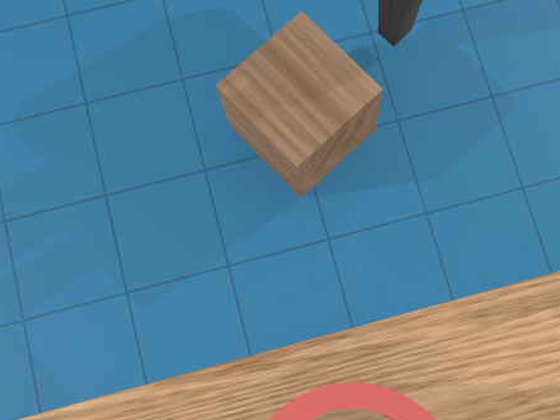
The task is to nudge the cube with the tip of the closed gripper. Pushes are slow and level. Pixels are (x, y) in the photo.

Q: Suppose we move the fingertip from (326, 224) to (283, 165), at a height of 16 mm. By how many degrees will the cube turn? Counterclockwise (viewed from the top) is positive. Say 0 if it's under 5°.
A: -22
